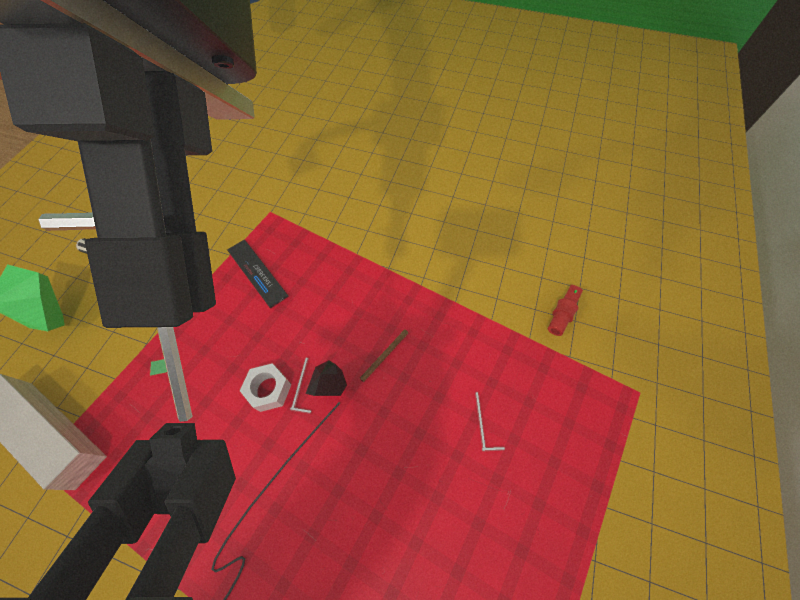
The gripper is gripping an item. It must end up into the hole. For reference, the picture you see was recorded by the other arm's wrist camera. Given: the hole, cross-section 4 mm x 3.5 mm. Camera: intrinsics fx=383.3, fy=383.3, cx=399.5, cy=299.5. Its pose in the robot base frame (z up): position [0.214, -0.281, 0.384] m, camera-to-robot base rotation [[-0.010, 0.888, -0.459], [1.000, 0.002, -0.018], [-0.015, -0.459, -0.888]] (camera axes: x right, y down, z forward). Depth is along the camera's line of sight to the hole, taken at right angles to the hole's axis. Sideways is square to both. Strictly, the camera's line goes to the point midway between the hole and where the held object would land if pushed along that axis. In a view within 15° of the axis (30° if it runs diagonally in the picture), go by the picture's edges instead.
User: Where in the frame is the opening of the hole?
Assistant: (172, 430)
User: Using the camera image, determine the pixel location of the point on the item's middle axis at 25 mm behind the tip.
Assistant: (166, 334)
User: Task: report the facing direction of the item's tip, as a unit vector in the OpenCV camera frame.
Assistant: [0.00, 0.94, 0.33]
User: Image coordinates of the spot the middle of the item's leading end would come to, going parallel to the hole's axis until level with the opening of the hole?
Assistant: (187, 430)
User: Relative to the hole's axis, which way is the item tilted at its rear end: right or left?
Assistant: Left
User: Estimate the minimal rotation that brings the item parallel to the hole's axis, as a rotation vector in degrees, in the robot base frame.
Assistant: [0, -5, 0]
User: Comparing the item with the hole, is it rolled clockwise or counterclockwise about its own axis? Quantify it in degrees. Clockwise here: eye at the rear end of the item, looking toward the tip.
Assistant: Unclear from this view: probably between 5 deg counterclockwise and 35 deg counterclockwise. I'd look again from closer, or from another side.
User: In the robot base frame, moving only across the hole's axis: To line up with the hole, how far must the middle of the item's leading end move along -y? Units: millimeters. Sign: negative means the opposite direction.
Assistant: 4.0
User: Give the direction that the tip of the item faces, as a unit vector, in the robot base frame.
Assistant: [0.68, 0.00, -0.73]
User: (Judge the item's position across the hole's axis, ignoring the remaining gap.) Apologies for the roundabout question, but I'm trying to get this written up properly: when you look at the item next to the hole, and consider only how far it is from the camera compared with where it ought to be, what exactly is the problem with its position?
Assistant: It's too close to the camera
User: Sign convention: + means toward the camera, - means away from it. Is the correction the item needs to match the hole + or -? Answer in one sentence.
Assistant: The correction is -.
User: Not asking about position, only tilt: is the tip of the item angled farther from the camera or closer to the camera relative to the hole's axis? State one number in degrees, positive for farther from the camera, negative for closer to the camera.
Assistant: 4
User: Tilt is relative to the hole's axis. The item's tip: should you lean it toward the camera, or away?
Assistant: toward
